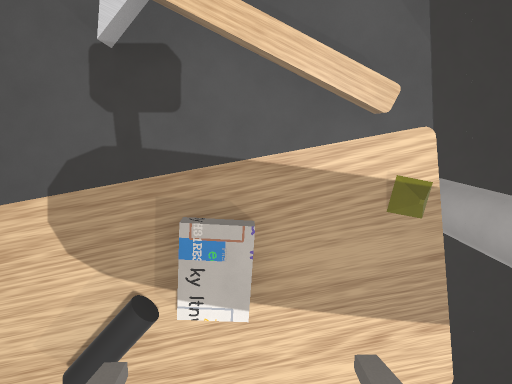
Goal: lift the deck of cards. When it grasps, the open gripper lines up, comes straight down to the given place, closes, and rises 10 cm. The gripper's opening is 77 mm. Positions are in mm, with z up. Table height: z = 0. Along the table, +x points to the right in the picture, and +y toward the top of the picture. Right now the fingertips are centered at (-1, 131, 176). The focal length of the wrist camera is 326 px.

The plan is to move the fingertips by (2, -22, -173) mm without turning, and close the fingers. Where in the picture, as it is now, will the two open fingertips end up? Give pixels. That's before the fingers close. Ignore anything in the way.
(200, 247) and (288, 245)

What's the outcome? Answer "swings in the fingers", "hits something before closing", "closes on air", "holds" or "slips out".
hits something before closing

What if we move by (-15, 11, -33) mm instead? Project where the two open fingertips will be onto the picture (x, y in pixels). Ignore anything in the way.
(116, 291) and (296, 287)

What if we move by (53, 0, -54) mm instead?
(271, 288) and (420, 285)

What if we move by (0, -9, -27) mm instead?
(151, 339) and (331, 334)

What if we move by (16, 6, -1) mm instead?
(175, 348) and (398, 341)
